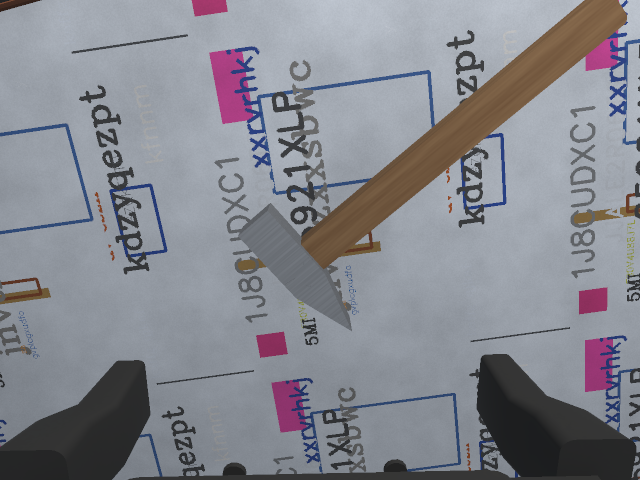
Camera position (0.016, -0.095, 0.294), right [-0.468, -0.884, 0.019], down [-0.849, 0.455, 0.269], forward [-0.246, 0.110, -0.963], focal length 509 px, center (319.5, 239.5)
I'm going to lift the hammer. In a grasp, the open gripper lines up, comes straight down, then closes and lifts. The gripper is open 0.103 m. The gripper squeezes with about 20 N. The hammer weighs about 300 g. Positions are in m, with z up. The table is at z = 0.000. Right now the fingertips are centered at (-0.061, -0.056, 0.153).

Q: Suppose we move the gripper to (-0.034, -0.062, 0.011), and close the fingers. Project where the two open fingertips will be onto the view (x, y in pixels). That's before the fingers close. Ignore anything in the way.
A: (207, 208) and (389, 206)

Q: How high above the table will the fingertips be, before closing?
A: 0.011 m

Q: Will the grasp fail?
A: Yes.
